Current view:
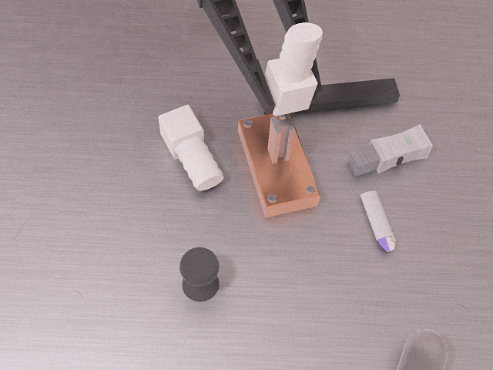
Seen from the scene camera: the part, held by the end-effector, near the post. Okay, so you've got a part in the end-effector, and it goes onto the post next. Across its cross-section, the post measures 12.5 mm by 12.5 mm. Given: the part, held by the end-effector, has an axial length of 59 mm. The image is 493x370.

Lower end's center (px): (285, 97)
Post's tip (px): (282, 123)
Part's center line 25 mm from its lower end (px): (292, 72)
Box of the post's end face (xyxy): [271, 114, 294, 131]
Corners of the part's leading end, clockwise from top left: (260, 86), (295, 79), (309, 109), (274, 116)
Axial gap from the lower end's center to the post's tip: 25.2 mm
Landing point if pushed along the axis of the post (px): (282, 121)
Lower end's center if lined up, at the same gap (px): (285, 99)

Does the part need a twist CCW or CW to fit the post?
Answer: It needs a 5° twist CW.

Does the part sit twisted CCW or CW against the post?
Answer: It sits twisted 5° CCW.

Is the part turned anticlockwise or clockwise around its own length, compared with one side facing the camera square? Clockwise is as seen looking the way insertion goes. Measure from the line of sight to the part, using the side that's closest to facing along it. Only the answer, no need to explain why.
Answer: Anticlockwise
